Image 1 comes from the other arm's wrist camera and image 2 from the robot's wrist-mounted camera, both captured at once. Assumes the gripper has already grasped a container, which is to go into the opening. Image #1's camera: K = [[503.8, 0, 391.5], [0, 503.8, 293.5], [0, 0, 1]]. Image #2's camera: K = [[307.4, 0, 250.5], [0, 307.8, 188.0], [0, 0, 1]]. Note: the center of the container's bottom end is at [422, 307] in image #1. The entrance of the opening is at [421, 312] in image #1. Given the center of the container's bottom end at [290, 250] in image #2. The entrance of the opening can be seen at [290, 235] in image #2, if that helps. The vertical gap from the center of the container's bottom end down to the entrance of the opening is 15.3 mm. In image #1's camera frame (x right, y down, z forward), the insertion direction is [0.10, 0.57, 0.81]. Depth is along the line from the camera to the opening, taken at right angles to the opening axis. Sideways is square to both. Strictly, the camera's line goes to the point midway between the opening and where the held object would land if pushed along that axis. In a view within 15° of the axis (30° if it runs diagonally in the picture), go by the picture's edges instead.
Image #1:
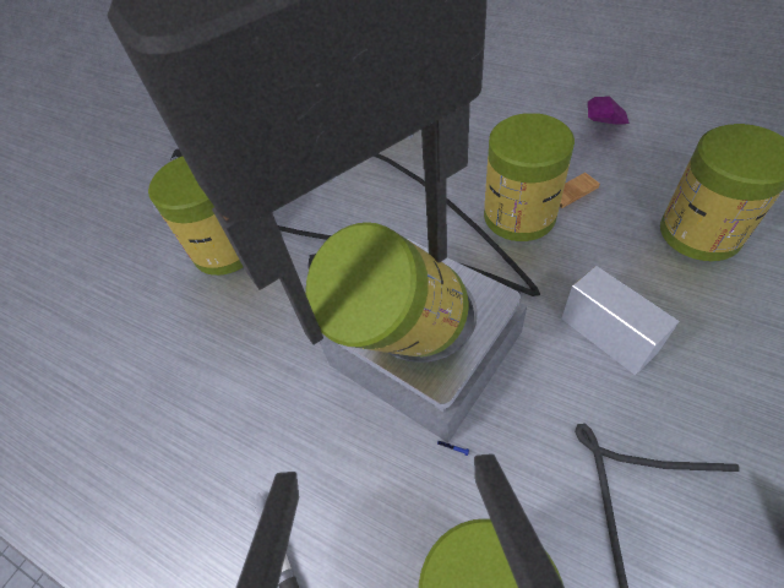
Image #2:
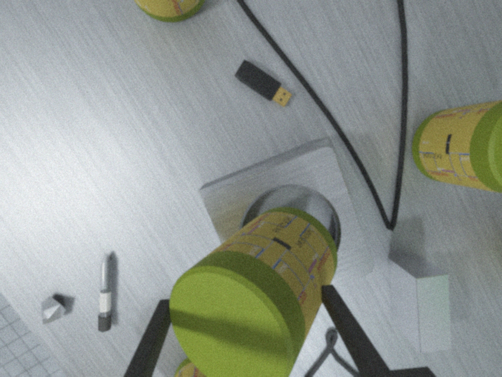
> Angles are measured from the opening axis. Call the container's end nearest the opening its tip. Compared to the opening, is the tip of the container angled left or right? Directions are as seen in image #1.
Right.

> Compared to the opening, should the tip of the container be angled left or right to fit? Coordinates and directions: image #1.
Left.

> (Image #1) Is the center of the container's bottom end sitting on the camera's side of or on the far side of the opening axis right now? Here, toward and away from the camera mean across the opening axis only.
camera's side

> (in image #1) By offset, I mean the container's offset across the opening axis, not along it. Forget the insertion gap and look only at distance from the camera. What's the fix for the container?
Move it away from the camera.
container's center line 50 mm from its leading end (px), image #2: [258, 290]
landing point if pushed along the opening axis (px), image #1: [423, 320]
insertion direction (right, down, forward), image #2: [-0.05, -0.14, 0.99]

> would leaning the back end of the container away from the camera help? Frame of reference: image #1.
yes
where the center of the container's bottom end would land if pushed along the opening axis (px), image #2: [286, 243]
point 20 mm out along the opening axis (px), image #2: [295, 244]

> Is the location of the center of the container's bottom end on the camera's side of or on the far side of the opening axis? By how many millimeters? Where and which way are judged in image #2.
far side, 4 mm

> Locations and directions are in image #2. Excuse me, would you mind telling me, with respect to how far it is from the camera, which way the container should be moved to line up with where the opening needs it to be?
Nearer the camera
